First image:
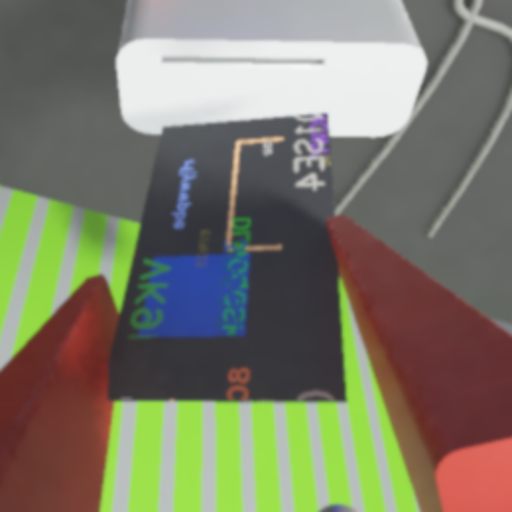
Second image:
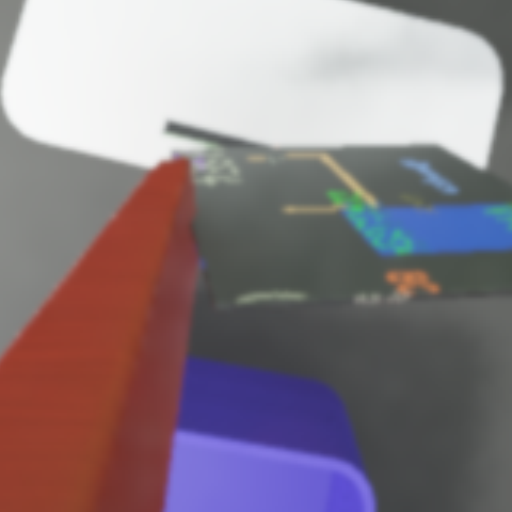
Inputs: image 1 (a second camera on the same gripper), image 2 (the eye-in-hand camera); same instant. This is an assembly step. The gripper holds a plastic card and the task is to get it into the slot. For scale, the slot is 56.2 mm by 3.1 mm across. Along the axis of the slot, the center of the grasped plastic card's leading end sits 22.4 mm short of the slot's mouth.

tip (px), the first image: (243, 119)
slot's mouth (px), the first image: (242, 61)
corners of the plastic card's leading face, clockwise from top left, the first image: (166, 125), (323, 111), (323, 113), (167, 127)
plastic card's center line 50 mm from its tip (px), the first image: (231, 255)
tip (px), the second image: (307, 147)
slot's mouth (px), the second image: (289, 157)
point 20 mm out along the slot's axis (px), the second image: (297, 174)
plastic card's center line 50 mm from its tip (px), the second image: (372, 212)
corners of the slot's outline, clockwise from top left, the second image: (166, 119), (413, 180), (410, 194), (163, 133)
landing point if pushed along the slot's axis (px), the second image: (297, 131)
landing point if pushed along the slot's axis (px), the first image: (240, 74)

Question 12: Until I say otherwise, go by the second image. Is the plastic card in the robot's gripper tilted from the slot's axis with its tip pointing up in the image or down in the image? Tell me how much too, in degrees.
up, 2°

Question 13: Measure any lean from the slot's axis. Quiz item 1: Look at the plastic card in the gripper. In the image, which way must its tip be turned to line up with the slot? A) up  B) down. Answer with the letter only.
B

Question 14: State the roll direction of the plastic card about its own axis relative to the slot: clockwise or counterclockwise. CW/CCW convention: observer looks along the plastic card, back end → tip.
counterclockwise

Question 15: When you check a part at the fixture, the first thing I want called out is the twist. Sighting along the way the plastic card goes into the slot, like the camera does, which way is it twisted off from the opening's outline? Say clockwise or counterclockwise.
counterclockwise

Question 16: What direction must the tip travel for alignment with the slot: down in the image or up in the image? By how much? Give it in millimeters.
down, 5.5 mm

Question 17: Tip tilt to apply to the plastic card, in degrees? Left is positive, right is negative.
-6°

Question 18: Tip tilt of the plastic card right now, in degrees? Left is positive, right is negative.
+6°
